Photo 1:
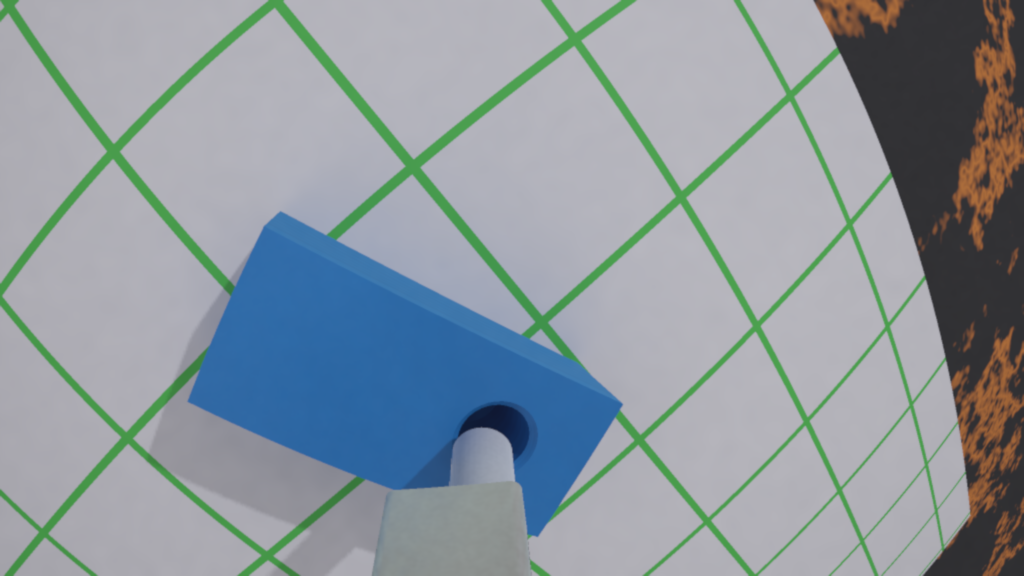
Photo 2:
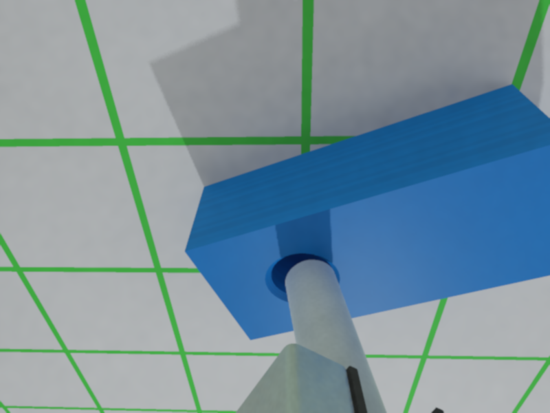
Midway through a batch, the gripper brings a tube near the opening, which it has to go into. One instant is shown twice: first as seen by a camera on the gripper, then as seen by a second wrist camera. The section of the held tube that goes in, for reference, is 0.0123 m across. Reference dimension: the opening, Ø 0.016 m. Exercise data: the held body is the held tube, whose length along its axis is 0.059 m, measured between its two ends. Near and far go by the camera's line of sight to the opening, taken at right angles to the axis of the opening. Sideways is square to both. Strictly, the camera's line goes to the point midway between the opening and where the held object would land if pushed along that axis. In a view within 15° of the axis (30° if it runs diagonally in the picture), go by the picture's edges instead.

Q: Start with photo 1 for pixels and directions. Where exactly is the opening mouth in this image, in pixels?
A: (495, 441)
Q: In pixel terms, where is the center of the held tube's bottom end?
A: (482, 451)
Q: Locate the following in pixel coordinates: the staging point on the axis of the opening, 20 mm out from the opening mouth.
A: (523, 491)
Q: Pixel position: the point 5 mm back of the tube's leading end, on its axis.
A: (482, 463)
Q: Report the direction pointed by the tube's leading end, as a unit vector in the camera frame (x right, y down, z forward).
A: [-0.05, -0.25, 0.97]
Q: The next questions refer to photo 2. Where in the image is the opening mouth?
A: (302, 280)
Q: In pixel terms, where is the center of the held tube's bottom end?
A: (309, 278)
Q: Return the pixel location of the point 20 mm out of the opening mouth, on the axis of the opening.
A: (303, 350)
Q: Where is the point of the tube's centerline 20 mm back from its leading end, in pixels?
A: (326, 338)
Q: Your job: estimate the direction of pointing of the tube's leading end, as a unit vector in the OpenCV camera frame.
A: [-0.09, -0.44, 0.89]
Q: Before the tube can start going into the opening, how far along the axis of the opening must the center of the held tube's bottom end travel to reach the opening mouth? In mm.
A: 2 mm
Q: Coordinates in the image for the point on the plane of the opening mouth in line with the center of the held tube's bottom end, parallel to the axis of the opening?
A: (309, 271)
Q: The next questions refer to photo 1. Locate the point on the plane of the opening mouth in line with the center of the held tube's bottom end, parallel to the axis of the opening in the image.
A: (479, 445)
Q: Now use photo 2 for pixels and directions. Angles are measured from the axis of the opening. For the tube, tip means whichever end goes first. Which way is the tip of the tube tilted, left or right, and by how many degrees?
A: Left, 8 degrees
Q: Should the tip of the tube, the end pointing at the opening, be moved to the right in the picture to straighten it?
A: Yes
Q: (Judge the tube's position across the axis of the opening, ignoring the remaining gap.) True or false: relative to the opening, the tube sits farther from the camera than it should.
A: False
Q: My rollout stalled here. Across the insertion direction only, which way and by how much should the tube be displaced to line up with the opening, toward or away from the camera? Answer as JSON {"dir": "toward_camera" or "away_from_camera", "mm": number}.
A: {"dir": "away_from_camera", "mm": 3}
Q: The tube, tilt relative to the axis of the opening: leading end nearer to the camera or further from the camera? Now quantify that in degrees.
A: Further, 11°
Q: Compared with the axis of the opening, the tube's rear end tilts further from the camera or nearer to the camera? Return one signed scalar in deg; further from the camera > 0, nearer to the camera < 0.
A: -11
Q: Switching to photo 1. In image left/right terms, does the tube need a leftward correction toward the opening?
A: No
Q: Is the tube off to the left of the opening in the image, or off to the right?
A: It's off to the left.
